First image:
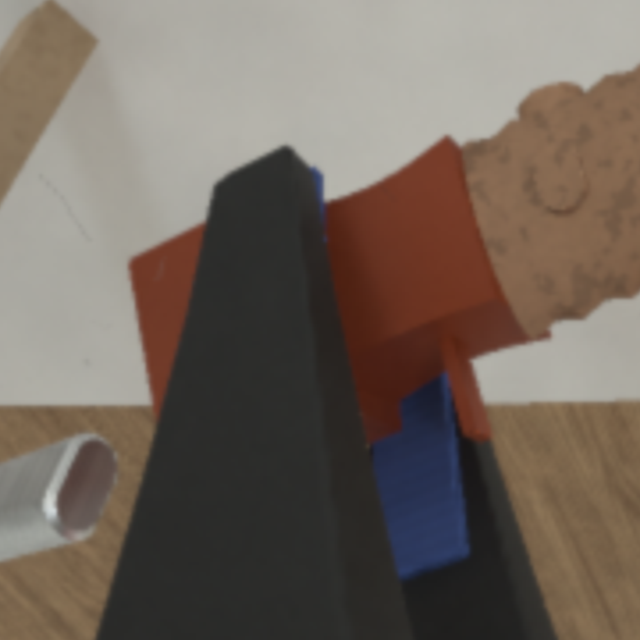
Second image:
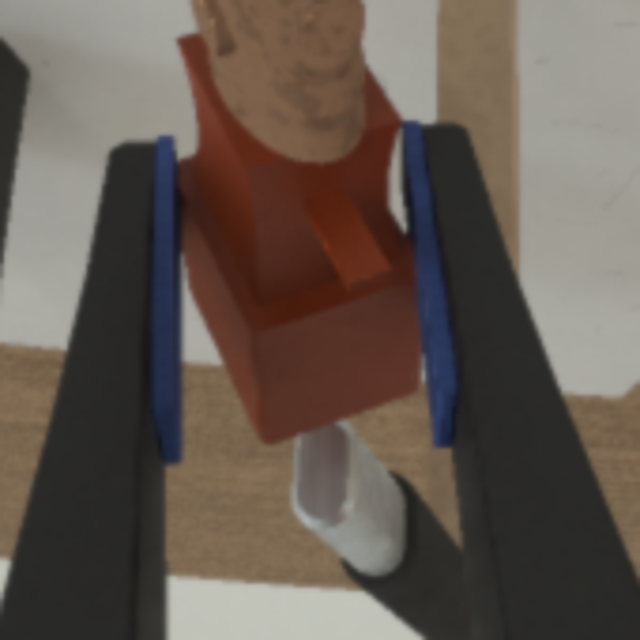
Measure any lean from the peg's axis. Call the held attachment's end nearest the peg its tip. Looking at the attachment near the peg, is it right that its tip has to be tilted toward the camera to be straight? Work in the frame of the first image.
No
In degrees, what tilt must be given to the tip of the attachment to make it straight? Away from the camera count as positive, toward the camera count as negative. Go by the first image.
+21°
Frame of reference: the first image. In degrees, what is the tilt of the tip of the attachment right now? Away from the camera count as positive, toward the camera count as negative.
-21°
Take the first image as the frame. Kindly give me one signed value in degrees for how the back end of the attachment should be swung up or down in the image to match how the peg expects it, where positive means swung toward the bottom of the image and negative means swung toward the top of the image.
+3°
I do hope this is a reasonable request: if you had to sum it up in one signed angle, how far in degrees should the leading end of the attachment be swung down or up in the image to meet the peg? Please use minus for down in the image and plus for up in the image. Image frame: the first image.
+3°
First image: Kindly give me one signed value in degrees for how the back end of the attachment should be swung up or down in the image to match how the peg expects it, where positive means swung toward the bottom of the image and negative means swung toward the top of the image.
+3°
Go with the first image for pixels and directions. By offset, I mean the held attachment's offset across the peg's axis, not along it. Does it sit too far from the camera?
Yes.
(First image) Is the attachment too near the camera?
No
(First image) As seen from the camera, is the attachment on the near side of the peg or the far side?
far
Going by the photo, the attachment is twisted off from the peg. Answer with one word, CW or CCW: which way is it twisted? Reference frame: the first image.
CCW
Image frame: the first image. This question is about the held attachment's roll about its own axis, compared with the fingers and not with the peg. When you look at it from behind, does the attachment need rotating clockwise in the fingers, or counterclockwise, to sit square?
clockwise
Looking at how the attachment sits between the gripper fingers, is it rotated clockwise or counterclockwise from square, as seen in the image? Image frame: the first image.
Counterclockwise
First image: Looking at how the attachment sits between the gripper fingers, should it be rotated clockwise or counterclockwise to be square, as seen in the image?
Clockwise
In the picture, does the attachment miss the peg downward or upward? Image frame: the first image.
It misses upward in the picture.
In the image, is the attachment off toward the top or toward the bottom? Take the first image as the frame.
Top
